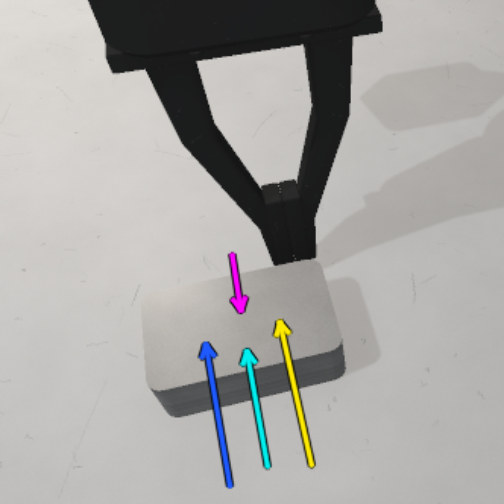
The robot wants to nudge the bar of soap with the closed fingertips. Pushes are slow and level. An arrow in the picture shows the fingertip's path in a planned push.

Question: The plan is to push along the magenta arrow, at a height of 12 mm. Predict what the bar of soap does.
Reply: It slides along with almost no turn.
